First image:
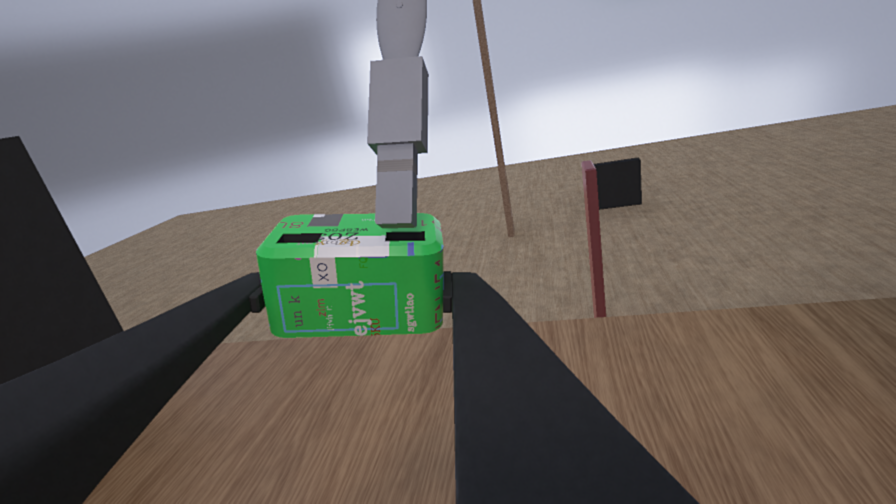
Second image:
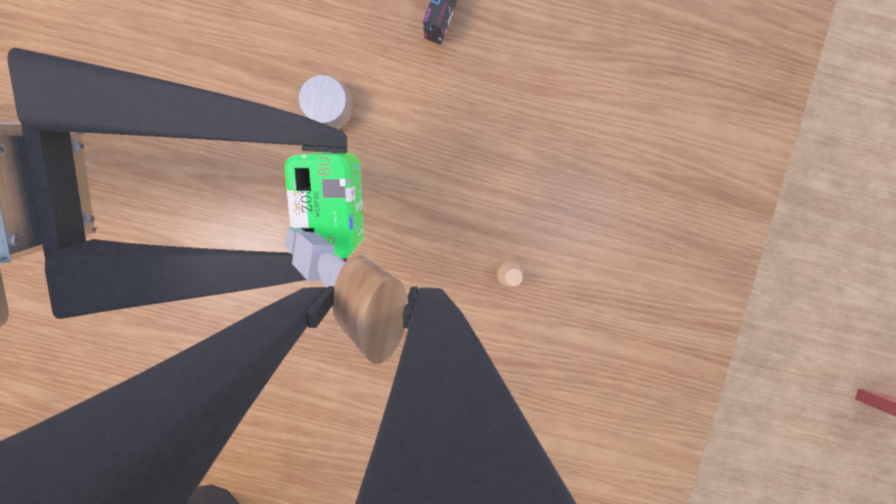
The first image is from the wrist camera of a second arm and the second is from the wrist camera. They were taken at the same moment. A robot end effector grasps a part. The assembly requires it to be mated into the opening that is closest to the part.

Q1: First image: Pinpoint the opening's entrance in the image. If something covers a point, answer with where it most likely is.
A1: (405, 236)
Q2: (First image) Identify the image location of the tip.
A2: (396, 225)
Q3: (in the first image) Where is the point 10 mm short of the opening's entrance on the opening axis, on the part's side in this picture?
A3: (404, 196)
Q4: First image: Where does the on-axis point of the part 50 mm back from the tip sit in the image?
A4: (401, 26)
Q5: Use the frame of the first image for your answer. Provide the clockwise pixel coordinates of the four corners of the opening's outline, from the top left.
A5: (386, 231), (424, 231), (425, 240), (384, 241)
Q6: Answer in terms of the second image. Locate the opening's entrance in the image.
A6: (308, 238)
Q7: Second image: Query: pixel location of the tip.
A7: (292, 236)
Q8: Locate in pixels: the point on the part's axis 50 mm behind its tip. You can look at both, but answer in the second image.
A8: (331, 272)
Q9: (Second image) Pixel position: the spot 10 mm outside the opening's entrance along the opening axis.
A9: (299, 244)
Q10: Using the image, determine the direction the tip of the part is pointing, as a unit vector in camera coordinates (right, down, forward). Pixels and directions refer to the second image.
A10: [-0.54, -0.26, 0.80]
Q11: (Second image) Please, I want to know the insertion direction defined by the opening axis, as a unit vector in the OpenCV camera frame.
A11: [0.02, -0.27, 0.96]
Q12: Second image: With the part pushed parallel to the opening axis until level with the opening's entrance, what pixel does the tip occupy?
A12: (296, 234)
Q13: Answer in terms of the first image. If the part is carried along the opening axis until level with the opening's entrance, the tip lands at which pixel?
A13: (396, 244)
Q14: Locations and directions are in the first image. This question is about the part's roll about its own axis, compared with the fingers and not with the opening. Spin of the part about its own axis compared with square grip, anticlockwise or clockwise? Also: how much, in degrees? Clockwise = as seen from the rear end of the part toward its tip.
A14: clockwise, 14°
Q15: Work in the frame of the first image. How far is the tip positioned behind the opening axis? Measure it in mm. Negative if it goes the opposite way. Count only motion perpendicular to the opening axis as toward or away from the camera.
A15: -4.8
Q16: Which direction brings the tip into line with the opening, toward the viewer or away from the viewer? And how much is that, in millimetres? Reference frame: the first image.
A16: away, 4.8 mm
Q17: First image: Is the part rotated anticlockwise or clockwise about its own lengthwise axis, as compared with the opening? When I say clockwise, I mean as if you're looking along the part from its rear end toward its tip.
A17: clockwise
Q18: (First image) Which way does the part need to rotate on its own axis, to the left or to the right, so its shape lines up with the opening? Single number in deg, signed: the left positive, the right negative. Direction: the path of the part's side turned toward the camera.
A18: -13
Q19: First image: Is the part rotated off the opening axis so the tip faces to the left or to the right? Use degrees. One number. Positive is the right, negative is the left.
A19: -3
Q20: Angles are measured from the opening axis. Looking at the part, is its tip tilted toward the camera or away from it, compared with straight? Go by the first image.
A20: toward
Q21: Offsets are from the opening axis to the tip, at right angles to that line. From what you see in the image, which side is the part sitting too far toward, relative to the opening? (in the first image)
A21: The left
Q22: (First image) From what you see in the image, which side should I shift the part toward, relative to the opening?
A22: The right
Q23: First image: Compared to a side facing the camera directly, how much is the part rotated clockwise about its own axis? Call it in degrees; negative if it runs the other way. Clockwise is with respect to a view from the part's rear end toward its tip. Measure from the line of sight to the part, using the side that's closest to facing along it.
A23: 16
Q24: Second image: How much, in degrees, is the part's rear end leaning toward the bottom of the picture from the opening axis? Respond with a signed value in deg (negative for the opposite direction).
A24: 2
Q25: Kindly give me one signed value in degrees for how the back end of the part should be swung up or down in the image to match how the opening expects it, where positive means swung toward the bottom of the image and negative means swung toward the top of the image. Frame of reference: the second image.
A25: -2°
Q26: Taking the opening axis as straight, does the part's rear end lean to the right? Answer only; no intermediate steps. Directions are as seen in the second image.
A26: yes
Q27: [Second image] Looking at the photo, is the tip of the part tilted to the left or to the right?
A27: To the left.
